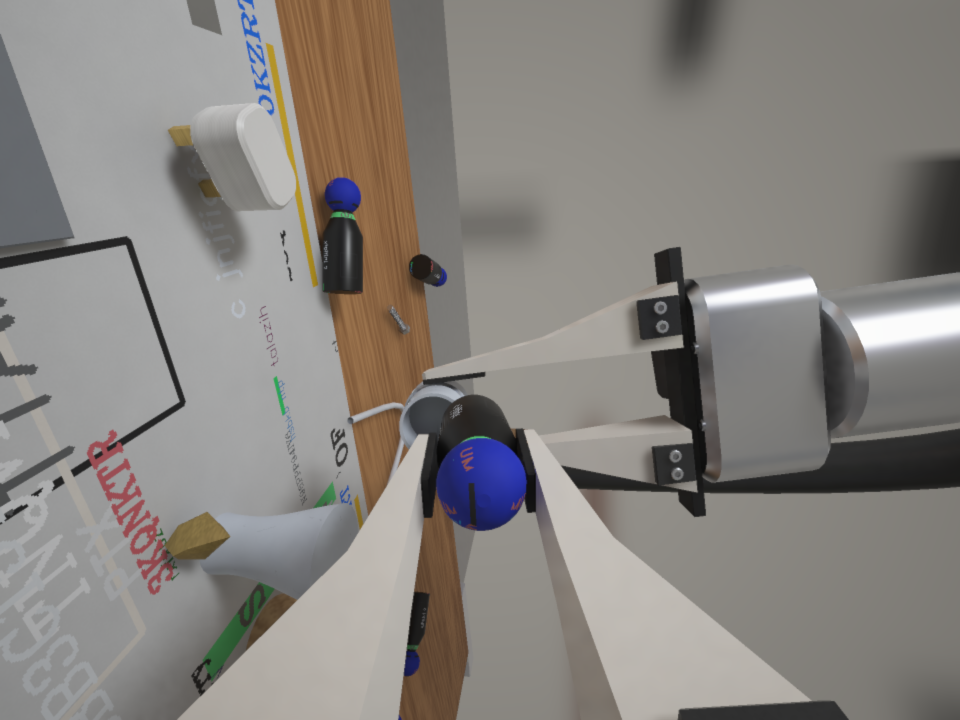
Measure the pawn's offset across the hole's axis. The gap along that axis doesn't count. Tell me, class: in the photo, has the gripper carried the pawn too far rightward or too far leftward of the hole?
It has carried it too far rightward.
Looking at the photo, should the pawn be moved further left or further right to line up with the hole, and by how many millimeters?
Further left, 17.1 mm
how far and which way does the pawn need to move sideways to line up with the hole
17.1 mm left
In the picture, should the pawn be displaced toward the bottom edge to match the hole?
Yes
